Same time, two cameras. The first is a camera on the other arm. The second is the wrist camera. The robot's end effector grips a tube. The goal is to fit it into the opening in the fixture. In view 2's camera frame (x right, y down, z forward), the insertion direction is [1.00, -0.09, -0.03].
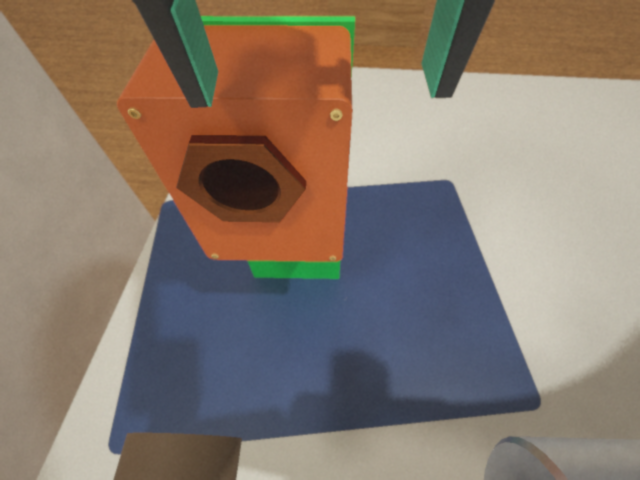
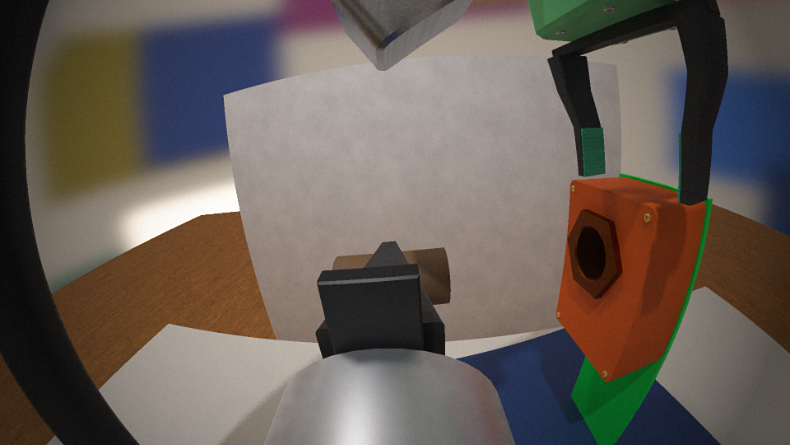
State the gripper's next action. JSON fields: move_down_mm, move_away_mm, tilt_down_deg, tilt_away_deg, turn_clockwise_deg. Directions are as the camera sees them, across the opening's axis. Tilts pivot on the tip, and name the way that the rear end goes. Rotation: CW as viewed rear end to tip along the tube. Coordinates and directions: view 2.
{"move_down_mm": -0.1, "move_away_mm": -0.3, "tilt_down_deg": 0, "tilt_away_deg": 0, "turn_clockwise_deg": 0}

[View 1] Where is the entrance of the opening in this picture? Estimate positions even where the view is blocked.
[240, 189]

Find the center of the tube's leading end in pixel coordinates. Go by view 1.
[187, 436]

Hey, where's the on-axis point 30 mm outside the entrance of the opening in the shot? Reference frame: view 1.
[227, 252]

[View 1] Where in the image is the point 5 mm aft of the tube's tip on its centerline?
[182, 458]

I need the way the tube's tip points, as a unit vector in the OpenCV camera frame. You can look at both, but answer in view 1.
[0.03, -0.84, 0.55]

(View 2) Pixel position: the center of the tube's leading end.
[445, 275]

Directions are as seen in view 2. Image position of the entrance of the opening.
[589, 254]

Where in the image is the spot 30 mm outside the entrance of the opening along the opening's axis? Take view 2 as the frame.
[546, 261]

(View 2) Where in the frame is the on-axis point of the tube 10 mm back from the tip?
[426, 277]

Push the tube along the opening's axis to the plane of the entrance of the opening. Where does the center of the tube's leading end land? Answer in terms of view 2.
[588, 254]

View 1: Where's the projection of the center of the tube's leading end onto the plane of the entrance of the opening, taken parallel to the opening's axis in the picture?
[240, 189]
